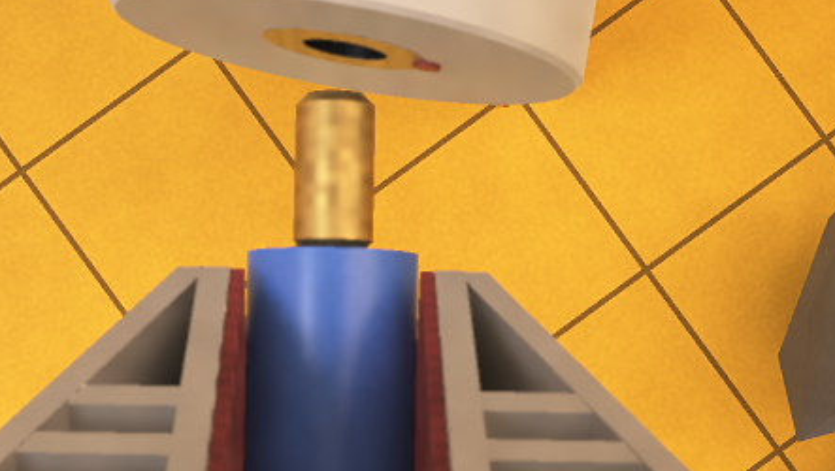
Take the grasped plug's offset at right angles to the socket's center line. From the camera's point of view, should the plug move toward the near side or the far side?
Toward the far side.
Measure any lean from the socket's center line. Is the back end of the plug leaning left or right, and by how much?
Right, 9°
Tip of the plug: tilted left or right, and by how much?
Left by 9°
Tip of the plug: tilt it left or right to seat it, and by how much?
Right by 9°
